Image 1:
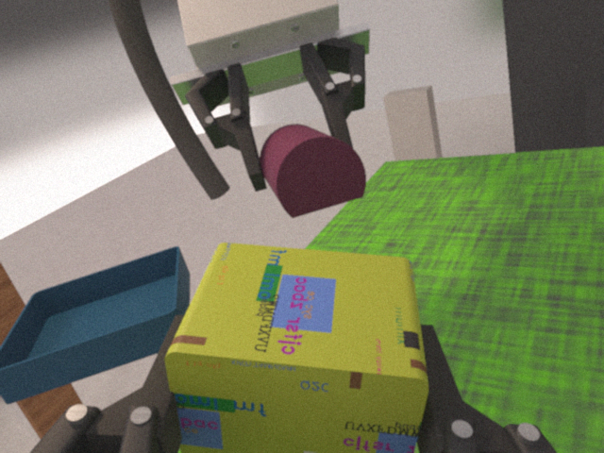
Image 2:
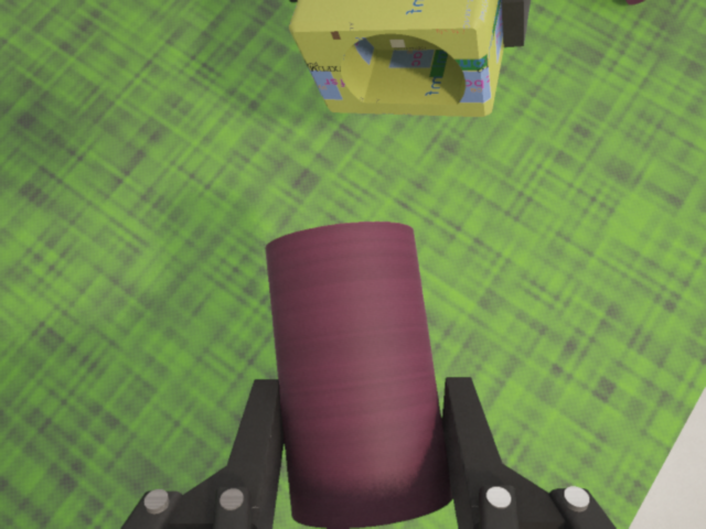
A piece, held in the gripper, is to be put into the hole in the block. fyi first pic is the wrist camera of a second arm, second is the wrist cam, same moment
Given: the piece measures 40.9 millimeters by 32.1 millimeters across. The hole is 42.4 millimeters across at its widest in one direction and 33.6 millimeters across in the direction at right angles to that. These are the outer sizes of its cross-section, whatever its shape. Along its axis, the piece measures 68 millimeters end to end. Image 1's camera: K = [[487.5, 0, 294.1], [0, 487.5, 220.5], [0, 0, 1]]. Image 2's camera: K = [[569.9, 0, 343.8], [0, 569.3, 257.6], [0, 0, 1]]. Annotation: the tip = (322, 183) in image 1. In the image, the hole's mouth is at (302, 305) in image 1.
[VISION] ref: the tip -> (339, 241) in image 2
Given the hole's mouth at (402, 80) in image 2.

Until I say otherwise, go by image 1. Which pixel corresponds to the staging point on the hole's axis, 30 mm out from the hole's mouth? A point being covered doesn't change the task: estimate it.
(311, 255)
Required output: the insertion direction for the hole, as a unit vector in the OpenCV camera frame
[-0.13, 0.51, -0.85]
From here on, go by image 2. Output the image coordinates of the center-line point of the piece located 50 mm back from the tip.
(362, 428)
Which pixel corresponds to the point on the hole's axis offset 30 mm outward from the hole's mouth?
(382, 156)
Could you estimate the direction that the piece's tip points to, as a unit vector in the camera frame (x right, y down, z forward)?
[-0.12, -0.98, 0.18]
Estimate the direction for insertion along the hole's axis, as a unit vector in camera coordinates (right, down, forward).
[0.24, -0.91, 0.33]
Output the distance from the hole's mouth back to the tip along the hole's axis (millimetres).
66.1 mm
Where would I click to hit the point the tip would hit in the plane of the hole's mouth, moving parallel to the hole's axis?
(391, 51)
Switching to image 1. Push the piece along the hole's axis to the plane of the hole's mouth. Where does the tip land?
(306, 273)
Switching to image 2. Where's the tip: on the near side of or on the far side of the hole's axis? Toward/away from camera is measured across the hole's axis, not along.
near side
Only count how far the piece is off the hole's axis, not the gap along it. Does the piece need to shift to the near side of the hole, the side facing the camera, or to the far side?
far
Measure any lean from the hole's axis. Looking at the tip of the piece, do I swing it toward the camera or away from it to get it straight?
Away
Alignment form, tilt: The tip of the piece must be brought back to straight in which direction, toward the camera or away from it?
The tip must be brought back 8.5° away from the camera.
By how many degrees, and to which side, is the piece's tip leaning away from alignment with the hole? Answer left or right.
21.4 degrees, left
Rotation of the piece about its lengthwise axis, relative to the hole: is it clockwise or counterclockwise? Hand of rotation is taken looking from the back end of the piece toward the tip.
clockwise
